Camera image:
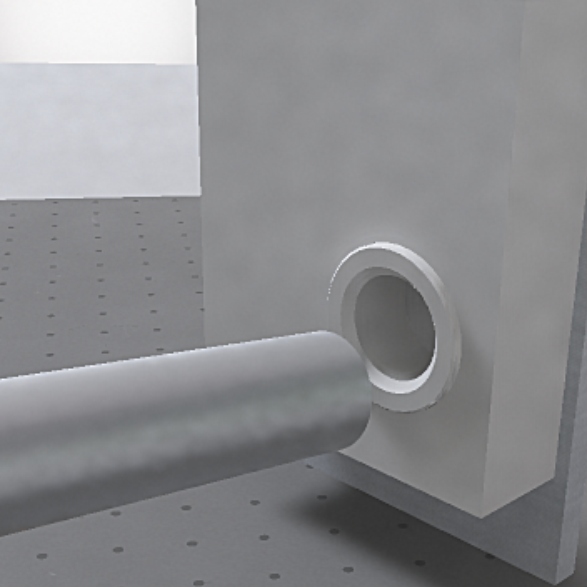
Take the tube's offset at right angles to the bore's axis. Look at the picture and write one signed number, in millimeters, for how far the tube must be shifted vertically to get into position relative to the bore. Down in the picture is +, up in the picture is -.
-5 mm
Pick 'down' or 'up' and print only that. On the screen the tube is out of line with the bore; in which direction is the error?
down
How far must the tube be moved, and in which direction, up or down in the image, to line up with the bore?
5 mm up
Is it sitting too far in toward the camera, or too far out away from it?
Too far in toward the camera
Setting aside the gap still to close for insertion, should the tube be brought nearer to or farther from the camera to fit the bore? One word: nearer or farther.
farther
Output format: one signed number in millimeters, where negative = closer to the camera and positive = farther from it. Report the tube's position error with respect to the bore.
-11
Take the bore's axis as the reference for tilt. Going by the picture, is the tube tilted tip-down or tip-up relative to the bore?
tip-down
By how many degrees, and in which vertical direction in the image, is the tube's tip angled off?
7° down
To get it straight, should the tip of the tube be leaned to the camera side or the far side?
Lean it 5° to the camera side.
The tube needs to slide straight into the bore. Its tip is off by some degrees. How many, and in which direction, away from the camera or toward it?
5 degrees, away from the camera.
